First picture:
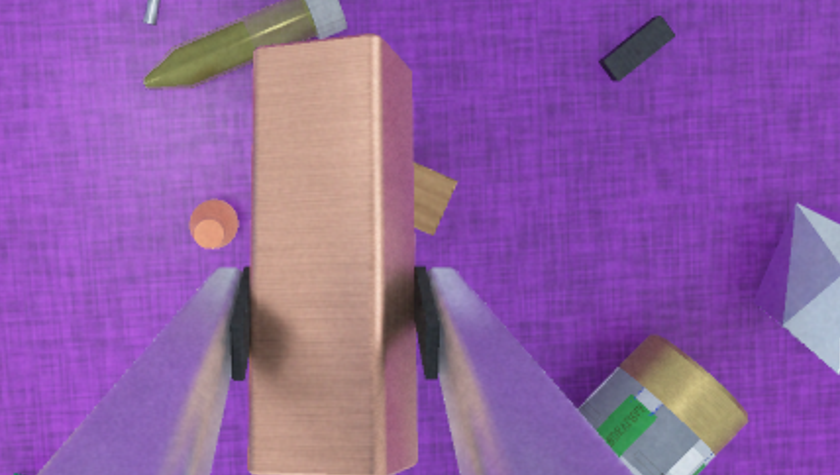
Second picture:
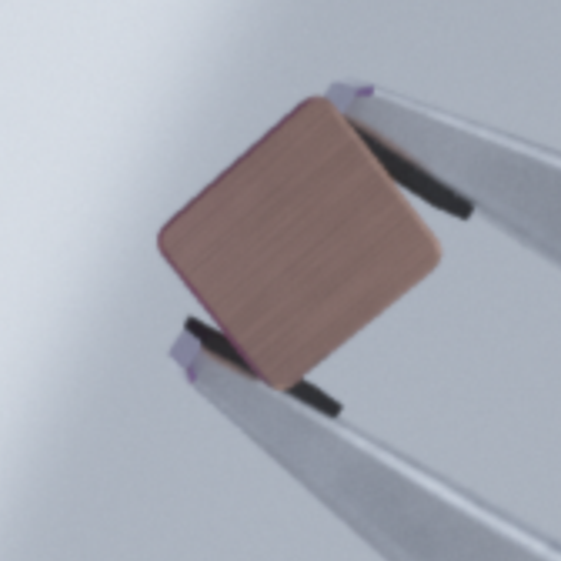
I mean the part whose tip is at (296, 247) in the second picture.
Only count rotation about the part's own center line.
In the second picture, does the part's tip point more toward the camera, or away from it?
toward
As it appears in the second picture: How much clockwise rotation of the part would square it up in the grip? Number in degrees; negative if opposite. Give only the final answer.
-19.2
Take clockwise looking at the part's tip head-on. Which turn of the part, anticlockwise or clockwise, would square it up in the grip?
anticlockwise
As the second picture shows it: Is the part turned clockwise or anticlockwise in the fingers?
clockwise
